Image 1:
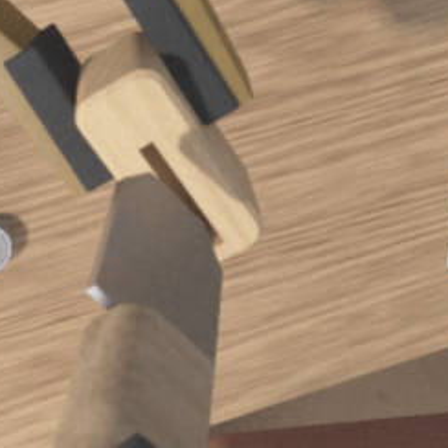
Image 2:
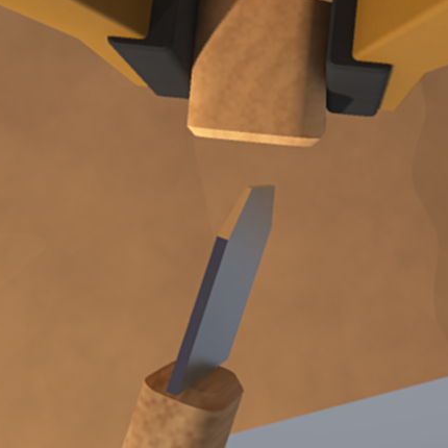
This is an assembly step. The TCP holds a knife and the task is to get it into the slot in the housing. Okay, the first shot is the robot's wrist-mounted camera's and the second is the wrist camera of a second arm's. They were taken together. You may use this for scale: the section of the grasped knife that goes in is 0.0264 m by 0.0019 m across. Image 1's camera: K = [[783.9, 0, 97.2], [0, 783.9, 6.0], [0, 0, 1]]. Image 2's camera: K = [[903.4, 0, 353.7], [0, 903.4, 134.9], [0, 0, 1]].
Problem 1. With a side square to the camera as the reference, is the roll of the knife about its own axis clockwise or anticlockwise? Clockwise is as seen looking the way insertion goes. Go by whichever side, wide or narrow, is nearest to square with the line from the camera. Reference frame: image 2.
Anticlockwise

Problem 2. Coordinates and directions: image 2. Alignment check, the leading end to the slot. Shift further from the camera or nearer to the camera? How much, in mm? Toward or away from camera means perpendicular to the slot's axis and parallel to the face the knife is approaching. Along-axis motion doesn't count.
Further, 6 mm

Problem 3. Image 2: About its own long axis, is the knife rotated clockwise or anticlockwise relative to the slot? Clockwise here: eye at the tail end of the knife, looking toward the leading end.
Anticlockwise

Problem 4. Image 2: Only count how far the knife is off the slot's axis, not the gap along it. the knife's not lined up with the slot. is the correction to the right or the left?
to the left
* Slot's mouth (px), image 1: [182, 197]
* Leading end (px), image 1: [175, 198]
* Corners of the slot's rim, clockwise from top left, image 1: [137, 149], [152, 141], [224, 242], [210, 249]
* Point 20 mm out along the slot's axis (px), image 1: [192, 261]
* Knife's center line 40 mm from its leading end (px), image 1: [143, 380]
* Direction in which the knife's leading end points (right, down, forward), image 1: [0.20, -0.44, 0.88]
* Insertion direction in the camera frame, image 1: [0.01, -0.34, 0.94]
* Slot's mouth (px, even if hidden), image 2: [262, 134]
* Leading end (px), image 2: [261, 186]
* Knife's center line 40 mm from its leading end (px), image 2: [187, 410]
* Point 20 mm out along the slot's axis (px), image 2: [251, 248]
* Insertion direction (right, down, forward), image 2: [0.10, -0.99, -0.04]
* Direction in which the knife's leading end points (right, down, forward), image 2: [0.31, -0.95, -0.02]
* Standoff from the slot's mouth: 8 mm
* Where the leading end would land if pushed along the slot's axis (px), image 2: [266, 136]
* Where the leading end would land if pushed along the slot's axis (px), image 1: [172, 174]
